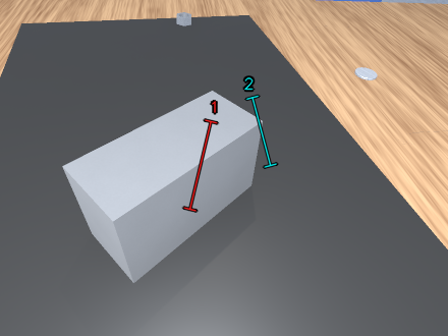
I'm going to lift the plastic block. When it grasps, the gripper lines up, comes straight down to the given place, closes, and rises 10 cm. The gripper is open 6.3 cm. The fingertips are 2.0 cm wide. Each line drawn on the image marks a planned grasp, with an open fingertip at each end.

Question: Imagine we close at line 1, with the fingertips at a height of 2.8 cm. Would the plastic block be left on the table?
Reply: Yes
